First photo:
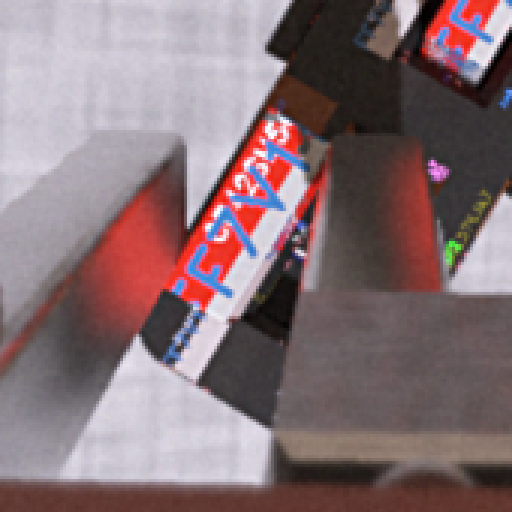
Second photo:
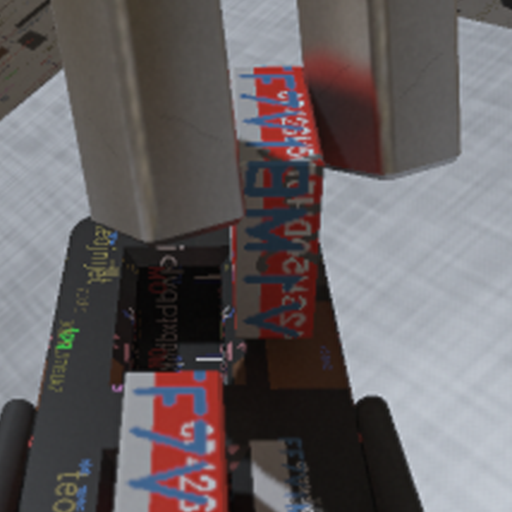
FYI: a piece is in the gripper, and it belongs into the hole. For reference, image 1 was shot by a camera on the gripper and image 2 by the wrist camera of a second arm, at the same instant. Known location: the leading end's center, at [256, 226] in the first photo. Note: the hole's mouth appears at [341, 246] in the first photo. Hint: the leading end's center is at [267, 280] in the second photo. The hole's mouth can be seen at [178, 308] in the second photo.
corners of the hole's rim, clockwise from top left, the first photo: [357, 139], [428, 181], [325, 354], [254, 311]
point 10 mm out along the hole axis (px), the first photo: [339, 245]
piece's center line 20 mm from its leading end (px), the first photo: [248, 215]
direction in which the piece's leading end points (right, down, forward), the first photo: [-0.02, 0.09, 1.00]
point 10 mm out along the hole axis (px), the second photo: [177, 236]
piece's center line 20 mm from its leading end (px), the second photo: [272, 131]
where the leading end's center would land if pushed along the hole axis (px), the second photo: [267, 292]
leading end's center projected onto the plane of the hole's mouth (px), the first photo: [257, 226]

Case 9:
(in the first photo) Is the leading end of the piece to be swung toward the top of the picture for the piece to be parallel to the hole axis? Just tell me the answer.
yes

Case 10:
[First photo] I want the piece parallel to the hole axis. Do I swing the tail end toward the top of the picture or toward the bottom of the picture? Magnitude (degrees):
down, 2 degrees

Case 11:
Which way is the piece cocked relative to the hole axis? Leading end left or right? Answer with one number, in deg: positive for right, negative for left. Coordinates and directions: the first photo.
-2

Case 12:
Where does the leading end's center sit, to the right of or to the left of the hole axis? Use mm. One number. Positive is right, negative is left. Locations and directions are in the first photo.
-11

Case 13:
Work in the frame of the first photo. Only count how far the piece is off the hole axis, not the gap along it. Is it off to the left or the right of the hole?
left

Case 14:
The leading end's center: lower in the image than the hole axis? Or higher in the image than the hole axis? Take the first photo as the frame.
higher

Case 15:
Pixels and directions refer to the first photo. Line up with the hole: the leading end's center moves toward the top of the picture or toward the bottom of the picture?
down

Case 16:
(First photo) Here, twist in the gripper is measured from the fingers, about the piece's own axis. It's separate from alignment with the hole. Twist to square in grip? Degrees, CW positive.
-30°

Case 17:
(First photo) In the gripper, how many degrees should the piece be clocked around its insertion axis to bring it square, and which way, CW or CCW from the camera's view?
30° CCW

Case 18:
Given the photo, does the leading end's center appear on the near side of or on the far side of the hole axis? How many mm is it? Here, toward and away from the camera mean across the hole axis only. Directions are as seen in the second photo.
far side, 4 mm

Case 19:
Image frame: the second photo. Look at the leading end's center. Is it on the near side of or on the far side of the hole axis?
far side
